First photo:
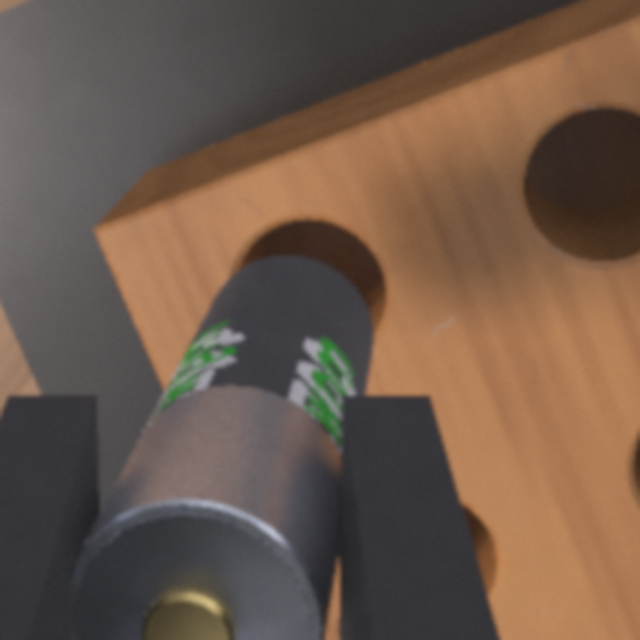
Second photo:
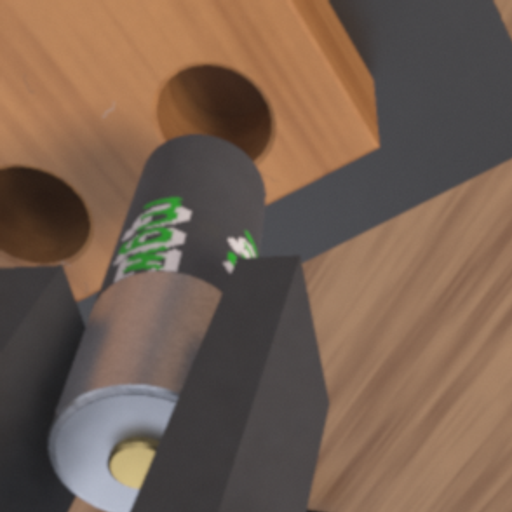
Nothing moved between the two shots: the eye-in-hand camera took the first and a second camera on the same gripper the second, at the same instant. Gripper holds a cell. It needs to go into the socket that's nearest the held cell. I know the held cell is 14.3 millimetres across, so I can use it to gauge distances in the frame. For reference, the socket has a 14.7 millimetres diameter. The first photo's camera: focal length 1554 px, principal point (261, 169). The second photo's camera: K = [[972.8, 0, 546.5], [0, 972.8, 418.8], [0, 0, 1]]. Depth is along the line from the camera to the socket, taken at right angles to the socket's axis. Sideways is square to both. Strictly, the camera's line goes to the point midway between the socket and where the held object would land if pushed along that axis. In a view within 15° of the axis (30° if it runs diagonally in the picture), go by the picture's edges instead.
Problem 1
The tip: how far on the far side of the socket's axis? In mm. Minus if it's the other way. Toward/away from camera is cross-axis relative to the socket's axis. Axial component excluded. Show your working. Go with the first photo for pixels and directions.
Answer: The first photo: tip at (289, 335), socket at (309, 294)
The second photo: tip at (204, 189), socket at (214, 121)
Let g be the gap along the axis, d the offset away from the first photo's camera, and s the offset to the right in the first photo
s ≈ -0.5 mm
In the first photo it looks 3.8 mm out along the axis: 0.3 g + 0.95 d + 0.01 s = 3.8
In the second photo it looks 8.1 mm out along the axis: 0.39 g - 0.91 d + 0.13 s = 8.1
Solving: g = 17.4 mm, d = -1.5 mm
Answer: -1.5

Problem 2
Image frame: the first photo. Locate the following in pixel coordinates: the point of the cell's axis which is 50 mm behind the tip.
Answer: (191, 626)

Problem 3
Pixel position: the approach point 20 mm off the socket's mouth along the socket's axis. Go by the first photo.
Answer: (287, 363)

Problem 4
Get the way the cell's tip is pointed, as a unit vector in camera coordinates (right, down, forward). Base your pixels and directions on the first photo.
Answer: [0.12, -0.21, 0.97]

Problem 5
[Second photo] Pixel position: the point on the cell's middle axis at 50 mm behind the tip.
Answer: (142, 458)

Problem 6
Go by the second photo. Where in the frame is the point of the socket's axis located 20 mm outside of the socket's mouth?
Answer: (198, 186)

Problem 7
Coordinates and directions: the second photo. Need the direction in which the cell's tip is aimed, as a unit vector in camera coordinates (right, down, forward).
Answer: [-0.17, -0.62, 0.77]

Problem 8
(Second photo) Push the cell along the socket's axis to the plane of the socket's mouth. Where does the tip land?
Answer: (218, 133)

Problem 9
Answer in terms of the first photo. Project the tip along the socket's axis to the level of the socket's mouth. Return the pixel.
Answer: (309, 278)
